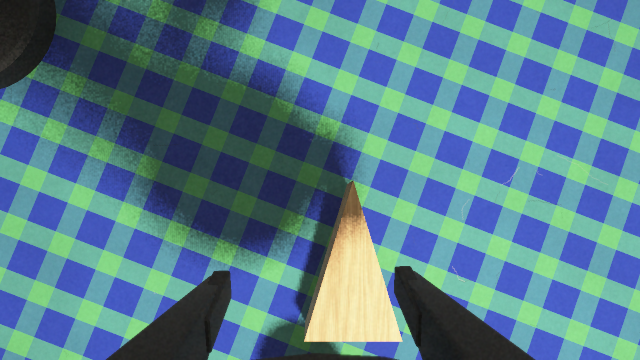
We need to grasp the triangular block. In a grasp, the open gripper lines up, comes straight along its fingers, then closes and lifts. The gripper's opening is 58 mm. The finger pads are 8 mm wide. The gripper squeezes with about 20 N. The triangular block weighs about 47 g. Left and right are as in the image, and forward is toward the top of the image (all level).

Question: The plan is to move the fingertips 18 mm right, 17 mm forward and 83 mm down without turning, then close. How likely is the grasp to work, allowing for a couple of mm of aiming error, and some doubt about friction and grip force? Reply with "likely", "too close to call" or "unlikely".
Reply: likely
